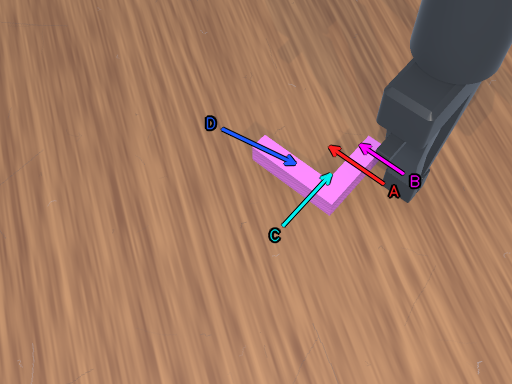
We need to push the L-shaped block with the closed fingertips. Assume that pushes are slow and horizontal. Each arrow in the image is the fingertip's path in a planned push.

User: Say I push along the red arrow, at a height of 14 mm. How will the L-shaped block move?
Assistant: It slides, and turns counterclockwise by about 30° (seen from above).
